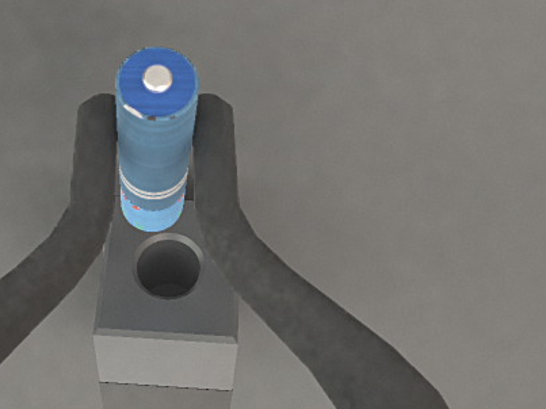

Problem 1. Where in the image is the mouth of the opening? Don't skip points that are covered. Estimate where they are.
(168, 265)
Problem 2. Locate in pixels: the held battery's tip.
(152, 202)
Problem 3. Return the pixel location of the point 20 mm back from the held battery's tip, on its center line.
(154, 156)
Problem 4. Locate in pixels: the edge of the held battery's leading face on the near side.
(152, 231)
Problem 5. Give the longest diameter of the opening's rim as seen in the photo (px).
64
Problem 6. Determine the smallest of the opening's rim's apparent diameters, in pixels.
58
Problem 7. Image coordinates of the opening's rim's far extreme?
(167, 237)
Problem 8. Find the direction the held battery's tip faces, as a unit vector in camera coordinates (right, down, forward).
[-0.03, 0.50, 0.87]
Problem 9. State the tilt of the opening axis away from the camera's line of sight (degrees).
29
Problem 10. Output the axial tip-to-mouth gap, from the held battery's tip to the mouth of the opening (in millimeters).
22.2
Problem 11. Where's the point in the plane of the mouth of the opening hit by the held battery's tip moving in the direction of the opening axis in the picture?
(154, 267)
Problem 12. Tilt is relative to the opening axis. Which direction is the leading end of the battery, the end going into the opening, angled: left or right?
left
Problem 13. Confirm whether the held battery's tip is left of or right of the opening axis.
left
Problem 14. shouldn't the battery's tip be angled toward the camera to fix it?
yes
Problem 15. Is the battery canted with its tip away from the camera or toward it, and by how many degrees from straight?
Tip away from the camera, 13°
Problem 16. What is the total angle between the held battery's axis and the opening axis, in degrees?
13
